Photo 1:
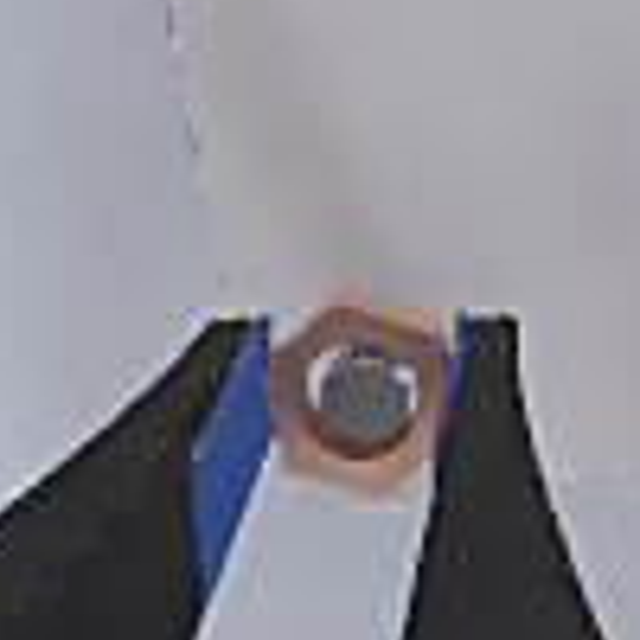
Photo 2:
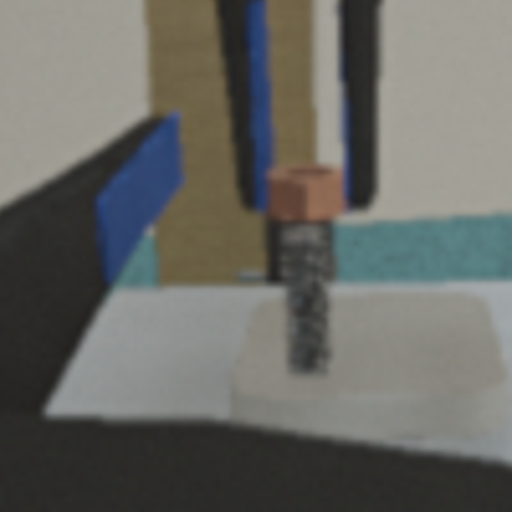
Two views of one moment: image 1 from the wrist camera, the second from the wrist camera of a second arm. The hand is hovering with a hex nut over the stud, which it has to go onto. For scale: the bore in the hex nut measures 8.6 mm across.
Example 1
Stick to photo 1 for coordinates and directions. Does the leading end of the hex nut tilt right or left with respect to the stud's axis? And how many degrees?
0 degrees

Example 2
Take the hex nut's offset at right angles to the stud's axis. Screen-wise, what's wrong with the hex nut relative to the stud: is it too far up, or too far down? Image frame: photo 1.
It's too far up on the screen.

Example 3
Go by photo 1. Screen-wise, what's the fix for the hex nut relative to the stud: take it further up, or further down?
Take it further down on the screen.
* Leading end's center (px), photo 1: x=366, y=381
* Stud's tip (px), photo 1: x=366, y=410
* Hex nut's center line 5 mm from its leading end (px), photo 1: x=360, y=396
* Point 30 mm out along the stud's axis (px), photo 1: x=327, y=504
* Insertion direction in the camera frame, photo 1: [-0.01, -0.19, 0.98]
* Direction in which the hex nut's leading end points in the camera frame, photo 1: [-0.01, -0.22, 0.97]
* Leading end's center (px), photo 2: x=308, y=211
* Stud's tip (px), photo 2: x=304, y=230
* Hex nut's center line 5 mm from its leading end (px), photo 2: x=307, y=182
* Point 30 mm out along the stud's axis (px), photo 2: x=299, y=50
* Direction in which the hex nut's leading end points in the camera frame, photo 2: [0.01, 0.98, 0.19]
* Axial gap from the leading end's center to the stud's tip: 2.6 mm
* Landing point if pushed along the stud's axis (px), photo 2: x=309, y=227
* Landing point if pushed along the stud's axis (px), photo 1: x=369, y=375
